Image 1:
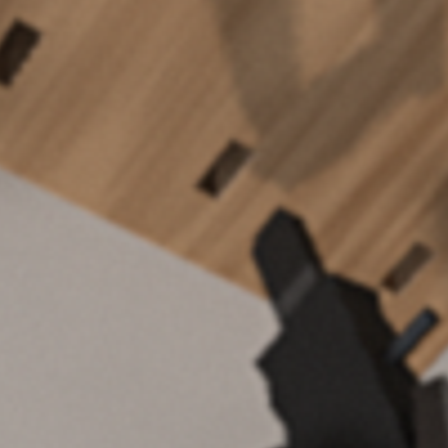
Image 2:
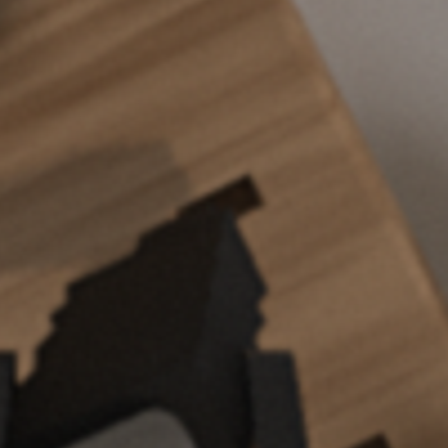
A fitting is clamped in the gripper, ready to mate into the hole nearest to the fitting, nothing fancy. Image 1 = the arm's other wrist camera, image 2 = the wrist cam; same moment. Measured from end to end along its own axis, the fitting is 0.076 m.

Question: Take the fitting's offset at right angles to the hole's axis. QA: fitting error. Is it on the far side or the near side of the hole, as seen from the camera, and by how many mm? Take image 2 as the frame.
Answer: Near side, 3.6 mm

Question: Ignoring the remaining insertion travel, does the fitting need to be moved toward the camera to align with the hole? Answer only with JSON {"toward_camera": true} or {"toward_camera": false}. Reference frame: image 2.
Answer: {"toward_camera": false}

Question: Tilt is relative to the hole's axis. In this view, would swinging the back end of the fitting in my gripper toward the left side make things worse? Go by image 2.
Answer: Yes

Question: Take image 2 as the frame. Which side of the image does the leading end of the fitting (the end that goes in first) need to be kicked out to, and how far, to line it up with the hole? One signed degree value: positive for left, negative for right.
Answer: 6°

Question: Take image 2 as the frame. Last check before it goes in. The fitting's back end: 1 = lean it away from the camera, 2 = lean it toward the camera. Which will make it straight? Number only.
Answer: 1
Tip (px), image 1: x=271, y=223
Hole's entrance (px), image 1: x=225, y=169
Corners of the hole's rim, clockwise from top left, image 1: x=232, y=138, x=256, y=152, x=218, y=200, x=194, y=187
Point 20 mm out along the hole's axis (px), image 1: x=237, y=265
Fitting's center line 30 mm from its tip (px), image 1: x=344, y=396
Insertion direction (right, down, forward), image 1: [-0.14, -0.67, 0.73]
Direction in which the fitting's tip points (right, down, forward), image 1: [-0.31, -0.71, 0.63]
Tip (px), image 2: x=184, y=223
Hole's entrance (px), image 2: x=218, y=208
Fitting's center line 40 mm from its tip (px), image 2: x=137, y=388
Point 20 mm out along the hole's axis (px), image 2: x=231, y=307
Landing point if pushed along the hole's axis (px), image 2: x=181, y=176
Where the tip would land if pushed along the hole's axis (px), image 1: x=263, y=175
